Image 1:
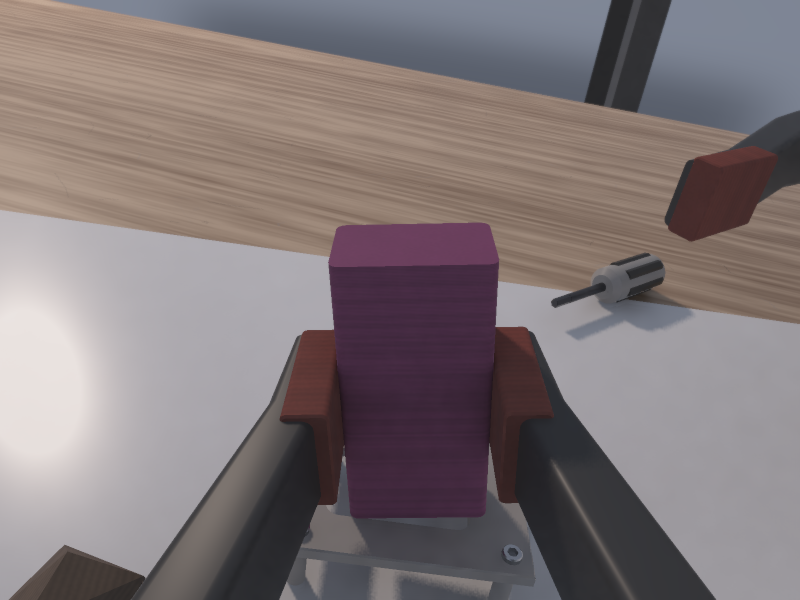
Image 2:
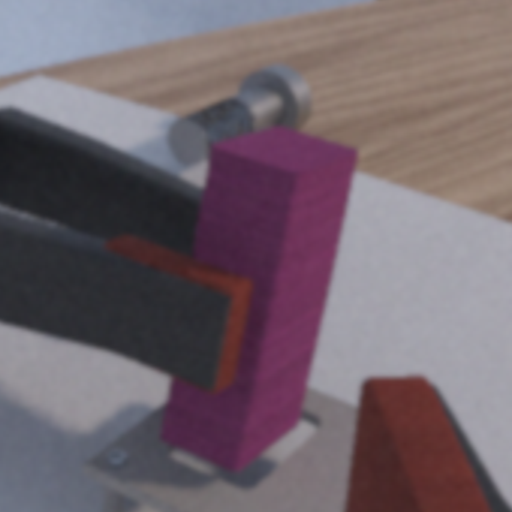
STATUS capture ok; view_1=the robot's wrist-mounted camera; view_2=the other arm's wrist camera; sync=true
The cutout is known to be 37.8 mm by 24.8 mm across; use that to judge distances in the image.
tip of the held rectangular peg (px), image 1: [417, 486]
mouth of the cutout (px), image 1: [399, 486]
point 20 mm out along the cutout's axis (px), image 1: [409, 430]
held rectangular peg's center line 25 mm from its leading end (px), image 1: [416, 412]
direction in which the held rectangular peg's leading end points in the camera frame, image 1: [0.03, 0.87, 0.49]
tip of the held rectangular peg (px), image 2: [231, 430]
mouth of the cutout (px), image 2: [246, 435]
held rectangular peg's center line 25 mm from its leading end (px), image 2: [250, 337]
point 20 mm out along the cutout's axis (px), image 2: [255, 366]
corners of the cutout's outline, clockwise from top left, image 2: [161, 451], [243, 384], [326, 419], [249, 493]
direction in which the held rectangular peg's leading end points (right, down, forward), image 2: [-0.12, 0.90, 0.41]
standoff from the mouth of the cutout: 3 mm
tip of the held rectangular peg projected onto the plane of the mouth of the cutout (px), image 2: [230, 440]
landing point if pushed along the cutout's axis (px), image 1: [415, 494]

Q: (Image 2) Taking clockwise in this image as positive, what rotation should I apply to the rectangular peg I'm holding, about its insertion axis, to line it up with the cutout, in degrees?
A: +2°

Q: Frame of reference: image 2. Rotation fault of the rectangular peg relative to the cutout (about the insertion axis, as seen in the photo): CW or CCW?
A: CCW

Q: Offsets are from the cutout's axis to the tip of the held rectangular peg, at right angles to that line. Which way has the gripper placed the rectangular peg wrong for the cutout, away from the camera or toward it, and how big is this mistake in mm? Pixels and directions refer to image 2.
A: Toward the camera, 3 mm.

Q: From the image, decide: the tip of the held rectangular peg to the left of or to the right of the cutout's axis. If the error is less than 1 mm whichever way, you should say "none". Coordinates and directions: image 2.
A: left

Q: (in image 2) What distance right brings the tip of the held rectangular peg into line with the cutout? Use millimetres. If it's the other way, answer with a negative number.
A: 4

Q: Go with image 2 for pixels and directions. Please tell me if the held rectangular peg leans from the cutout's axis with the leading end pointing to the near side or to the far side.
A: near side

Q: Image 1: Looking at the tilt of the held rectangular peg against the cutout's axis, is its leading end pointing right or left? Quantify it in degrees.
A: 9 deg right

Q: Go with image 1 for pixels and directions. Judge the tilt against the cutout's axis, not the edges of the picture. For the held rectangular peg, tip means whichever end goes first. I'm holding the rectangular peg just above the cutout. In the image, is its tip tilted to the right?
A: Yes
